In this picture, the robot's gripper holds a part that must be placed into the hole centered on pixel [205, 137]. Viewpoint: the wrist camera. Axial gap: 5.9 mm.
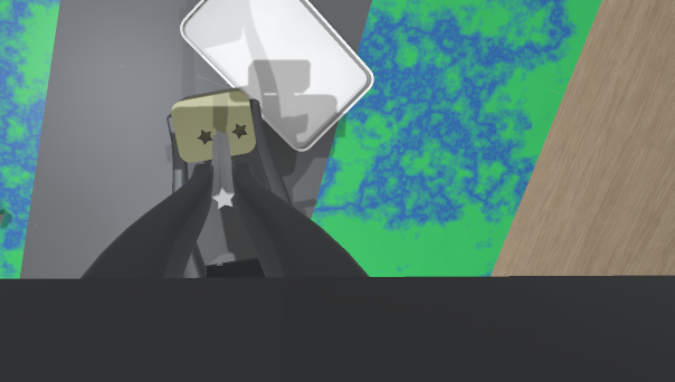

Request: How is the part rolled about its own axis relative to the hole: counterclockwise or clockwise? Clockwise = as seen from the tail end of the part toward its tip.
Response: clockwise

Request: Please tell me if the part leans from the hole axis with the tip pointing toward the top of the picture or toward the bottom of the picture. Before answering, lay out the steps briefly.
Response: Tip at (220, 136)
50 mm back along its center line: (222, 168)
If it were straight, that would be at (220, 156)
The difference has a component of 11.7 px toward the bottom of the picture
At about 2.34 px/mm, that's 11.7 / 2.34 = 5.0 mm
Its tail end leans asin(5.0 / 50) = 6° that way, so its tip points toward the top of the picture
=> up

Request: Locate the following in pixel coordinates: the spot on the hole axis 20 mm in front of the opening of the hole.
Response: (203, 143)

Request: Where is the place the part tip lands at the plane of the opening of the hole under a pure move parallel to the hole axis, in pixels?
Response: (220, 134)
